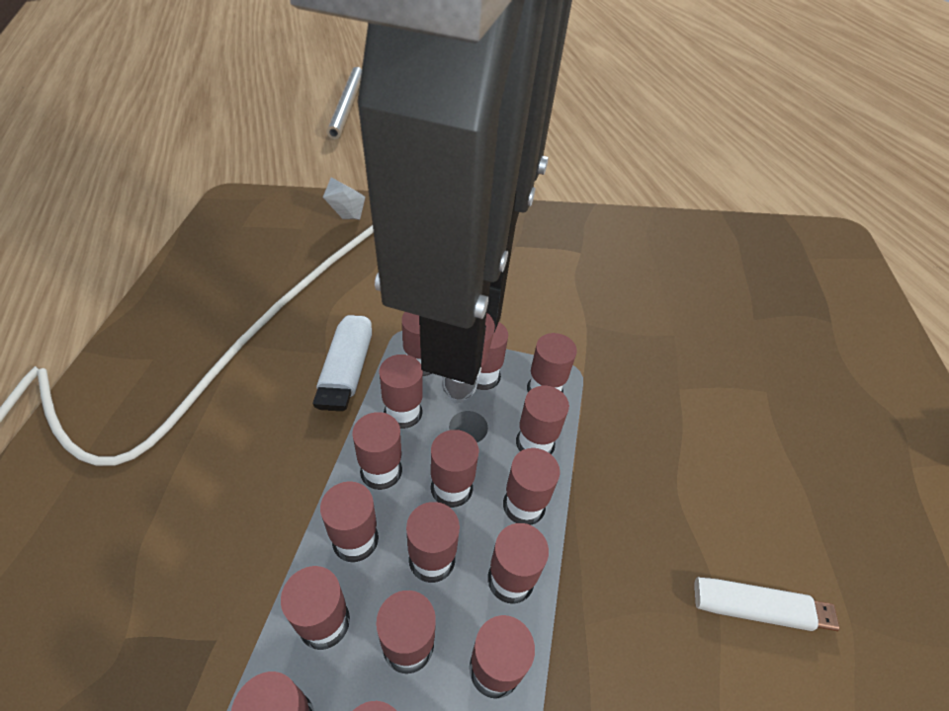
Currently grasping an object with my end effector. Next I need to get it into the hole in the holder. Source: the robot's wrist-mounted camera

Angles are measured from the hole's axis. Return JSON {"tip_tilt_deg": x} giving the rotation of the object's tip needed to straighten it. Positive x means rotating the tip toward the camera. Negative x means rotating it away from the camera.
{"tip_tilt_deg": 3.8}

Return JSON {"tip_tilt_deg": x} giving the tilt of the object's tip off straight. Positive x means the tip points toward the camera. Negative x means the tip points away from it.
{"tip_tilt_deg": -3.8}

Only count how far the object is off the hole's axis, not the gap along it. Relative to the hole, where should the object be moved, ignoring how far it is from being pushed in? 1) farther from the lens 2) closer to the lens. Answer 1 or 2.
2

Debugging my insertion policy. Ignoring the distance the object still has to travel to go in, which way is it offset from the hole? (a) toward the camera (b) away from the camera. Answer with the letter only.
b

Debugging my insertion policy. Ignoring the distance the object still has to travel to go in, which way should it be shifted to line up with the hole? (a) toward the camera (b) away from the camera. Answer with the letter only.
a

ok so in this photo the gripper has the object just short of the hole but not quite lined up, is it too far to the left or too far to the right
too far to the left

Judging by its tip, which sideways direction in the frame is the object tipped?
Left
